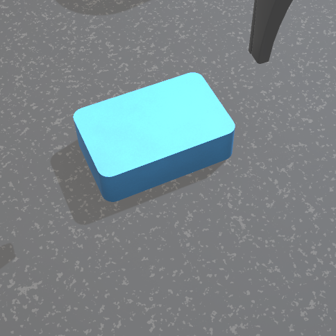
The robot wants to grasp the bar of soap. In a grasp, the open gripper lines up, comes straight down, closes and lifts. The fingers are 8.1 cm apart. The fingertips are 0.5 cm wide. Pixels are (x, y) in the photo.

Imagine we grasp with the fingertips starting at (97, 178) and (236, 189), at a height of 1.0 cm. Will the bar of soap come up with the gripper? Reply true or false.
false
